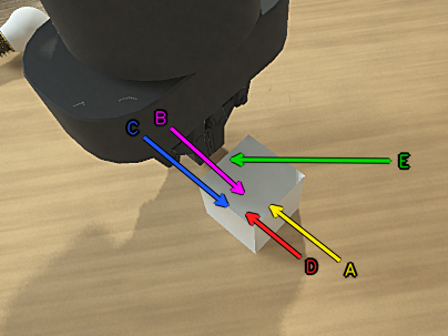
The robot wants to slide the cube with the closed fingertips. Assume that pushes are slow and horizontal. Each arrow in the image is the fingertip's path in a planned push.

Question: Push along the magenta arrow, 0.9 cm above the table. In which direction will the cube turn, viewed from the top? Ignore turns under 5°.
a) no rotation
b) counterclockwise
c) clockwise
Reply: a
